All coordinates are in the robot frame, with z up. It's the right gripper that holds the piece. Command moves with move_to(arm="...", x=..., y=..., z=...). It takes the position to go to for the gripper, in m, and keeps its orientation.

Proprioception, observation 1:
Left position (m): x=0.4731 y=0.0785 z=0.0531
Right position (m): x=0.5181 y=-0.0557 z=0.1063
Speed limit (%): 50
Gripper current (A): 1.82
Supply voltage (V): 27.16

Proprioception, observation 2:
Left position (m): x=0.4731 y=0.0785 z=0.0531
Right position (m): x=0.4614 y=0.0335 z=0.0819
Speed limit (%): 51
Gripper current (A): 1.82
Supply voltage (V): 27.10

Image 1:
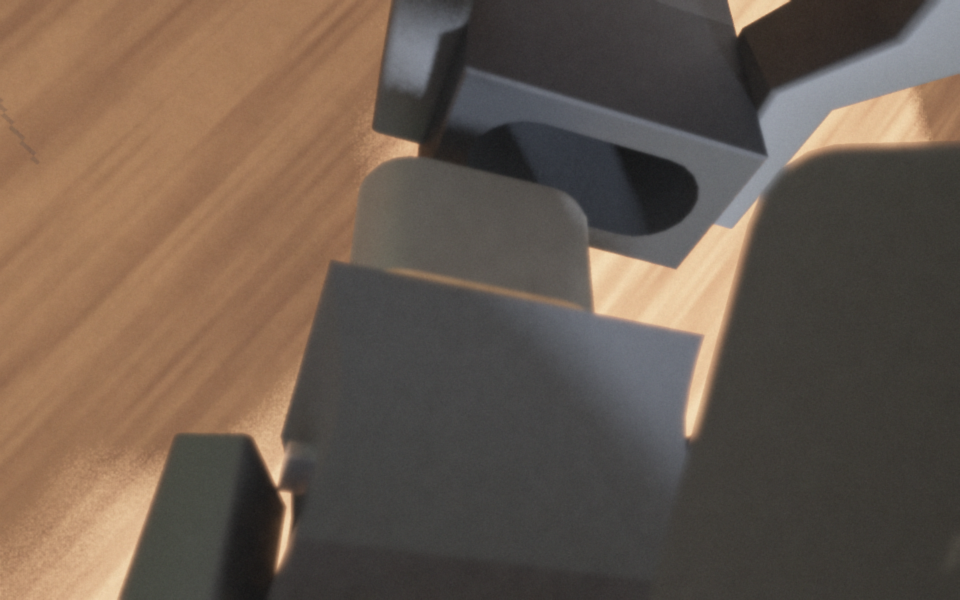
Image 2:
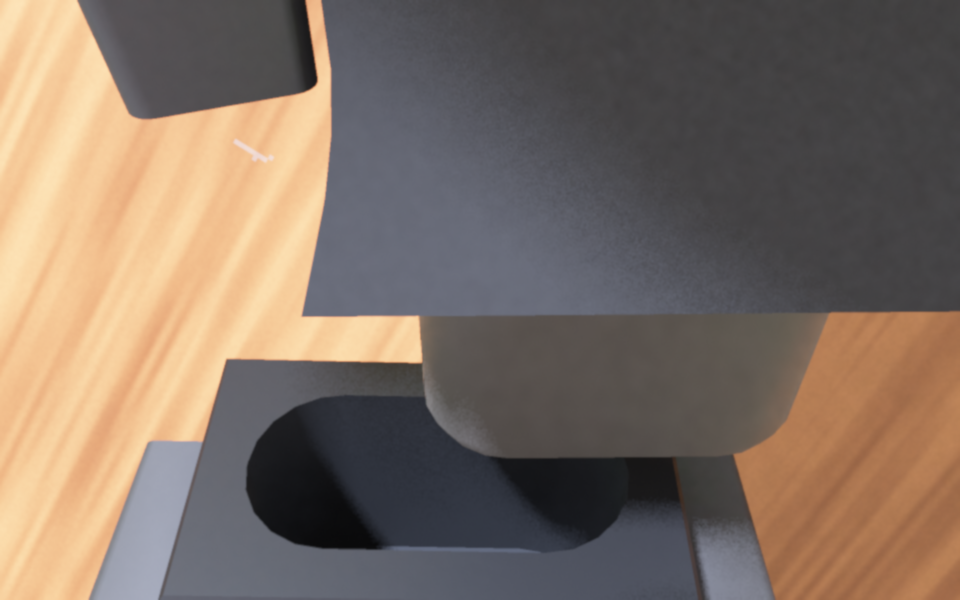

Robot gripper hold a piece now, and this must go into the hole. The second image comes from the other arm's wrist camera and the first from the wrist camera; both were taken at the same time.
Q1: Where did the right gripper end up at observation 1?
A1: x=0.5181 y=-0.0557 z=0.1063
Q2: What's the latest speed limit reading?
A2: 51%
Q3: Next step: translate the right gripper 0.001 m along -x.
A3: move_to(arm="right", x=0.4604, y=0.0335, z=0.0819)
